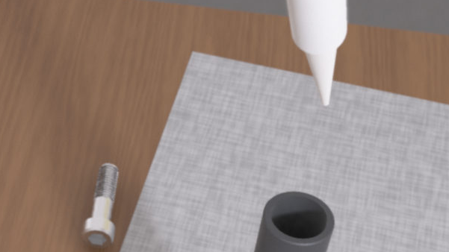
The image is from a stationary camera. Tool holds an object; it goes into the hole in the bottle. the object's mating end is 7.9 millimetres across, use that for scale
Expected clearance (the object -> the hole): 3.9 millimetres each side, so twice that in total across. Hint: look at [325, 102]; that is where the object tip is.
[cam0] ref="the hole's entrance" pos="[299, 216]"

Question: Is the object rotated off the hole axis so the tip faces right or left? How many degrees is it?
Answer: Right, 7°
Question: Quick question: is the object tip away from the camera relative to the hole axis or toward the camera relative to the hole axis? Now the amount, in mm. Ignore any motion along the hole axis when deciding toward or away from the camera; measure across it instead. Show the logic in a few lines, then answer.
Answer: Tip at [325, 102], hole at [299, 216]
Gap along the axis ≈ 43.0 mm
Pushed straight in, it lands at [295, 215]
Its miss has a component of 0.4 px away from the camera
Scale that way ≈ 2.68 px/mm
Offset = 0.4 / 2.68 = 0.1 mm
Answer: Away, 0.1 mm
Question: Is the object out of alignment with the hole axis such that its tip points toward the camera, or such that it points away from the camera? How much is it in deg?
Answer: Away, 29°
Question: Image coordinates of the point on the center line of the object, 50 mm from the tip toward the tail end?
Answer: [317, 16]
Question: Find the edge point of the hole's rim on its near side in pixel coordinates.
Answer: [293, 237]
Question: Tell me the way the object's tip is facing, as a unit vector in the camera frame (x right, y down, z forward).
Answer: [0.25, 0.26, 0.93]
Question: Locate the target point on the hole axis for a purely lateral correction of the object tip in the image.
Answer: [329, 103]
